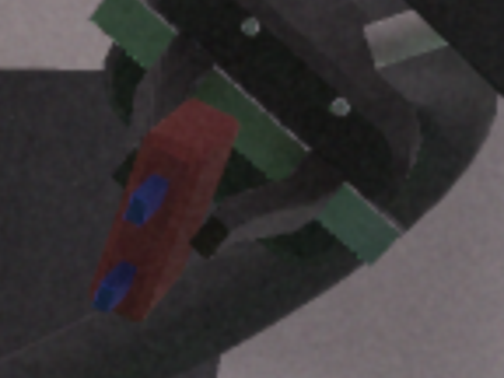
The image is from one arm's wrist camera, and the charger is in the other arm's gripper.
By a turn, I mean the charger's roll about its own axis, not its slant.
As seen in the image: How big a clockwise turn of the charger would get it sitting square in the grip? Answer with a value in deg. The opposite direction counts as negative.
17
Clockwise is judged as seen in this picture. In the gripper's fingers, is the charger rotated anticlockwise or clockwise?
anticlockwise
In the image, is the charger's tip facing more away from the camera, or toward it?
toward
